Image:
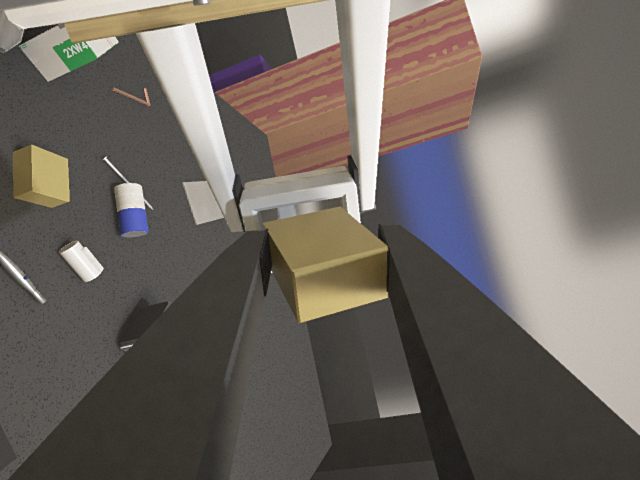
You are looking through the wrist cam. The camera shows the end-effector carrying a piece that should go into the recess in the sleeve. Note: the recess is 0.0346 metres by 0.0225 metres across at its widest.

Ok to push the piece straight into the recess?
Not yet. Swing the piece's back end 15° left, pivoting on its leading end. Twist it 4° counterclockwise, as seen from its back end. Then push it straight in.
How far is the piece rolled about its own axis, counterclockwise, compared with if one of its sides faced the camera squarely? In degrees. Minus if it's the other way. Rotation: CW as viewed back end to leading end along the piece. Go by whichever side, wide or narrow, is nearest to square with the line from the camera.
-29
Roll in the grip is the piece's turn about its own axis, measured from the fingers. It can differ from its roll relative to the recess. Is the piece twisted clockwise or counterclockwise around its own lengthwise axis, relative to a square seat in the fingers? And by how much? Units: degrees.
2° counterclockwise
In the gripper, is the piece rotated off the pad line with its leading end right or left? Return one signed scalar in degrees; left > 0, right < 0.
19
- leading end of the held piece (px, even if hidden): (304, 236)
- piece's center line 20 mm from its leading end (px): (321, 258)
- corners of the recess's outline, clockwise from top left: (256, 212), (342, 198), (348, 247), (268, 261)
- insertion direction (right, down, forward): [-0.08, -0.44, 0.89]
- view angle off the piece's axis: 30°
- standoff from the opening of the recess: 5.7 mm
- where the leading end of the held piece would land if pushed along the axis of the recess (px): (303, 230)
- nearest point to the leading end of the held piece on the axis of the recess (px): (304, 236)
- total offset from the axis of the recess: 0.2 mm
